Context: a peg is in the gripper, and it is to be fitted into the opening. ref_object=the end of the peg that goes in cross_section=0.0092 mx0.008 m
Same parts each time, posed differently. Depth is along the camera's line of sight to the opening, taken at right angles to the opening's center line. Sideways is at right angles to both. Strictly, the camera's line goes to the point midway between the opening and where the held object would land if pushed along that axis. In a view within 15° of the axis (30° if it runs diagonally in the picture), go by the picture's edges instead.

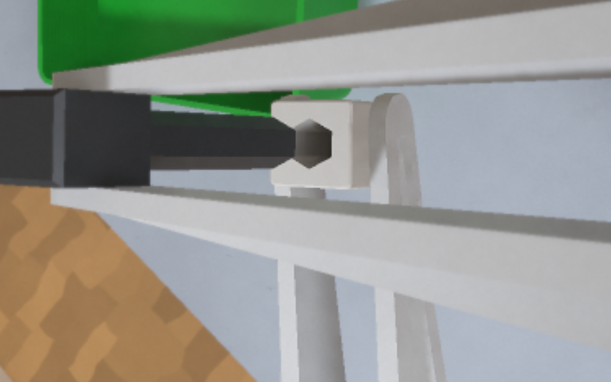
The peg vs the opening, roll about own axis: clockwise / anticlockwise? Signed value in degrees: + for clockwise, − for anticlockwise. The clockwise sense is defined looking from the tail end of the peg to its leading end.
0.0

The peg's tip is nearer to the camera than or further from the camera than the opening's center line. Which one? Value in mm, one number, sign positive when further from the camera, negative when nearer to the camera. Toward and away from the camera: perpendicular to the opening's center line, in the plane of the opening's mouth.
0.0
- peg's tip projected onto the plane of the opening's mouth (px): (309, 143)
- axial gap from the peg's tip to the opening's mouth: 13.3 mm

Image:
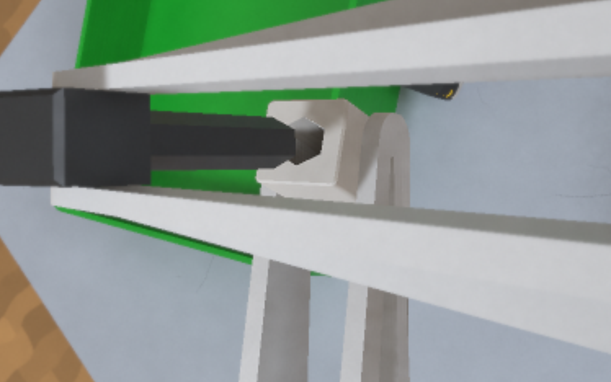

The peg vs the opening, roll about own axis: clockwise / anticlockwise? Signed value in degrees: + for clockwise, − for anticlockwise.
-1.7
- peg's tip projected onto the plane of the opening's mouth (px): (296, 157)
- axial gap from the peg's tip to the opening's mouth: 8.1 mm

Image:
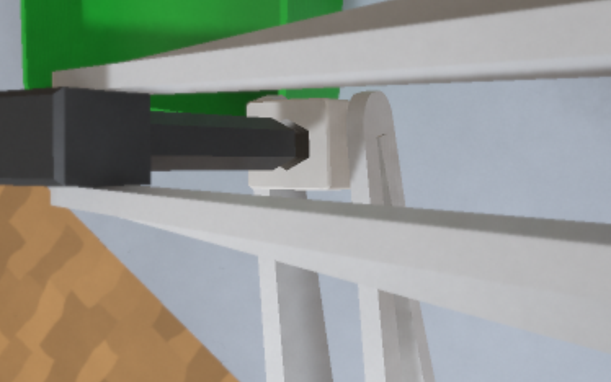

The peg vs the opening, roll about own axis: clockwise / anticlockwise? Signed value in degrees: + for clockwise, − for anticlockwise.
0.0

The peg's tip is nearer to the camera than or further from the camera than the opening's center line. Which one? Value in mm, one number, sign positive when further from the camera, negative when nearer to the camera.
-0.1
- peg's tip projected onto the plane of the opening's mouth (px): (286, 144)
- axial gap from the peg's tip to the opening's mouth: 4.6 mm
